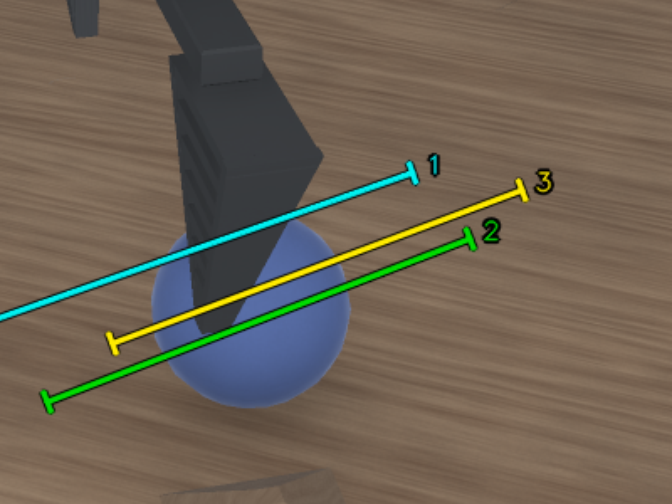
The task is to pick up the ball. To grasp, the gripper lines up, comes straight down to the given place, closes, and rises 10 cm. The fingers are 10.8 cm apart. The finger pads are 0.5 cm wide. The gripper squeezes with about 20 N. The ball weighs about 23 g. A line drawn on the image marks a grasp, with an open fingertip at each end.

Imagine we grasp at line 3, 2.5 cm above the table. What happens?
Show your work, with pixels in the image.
Open fingertips: (112, 343) and (521, 190)
Way in: clear.
The fingers overlap it by 1.6 cm from their tips.
Width at the pads: 3.9 cm
Once gripped, the pads press on it about 10° from head-on.
Weight: about 23 g
Center of mass: (250, 307), 0.1 cm horizontally from the middle of where it's gripped
The pads can hold that.
Answer: It's held firmly, and lifts cleanly.
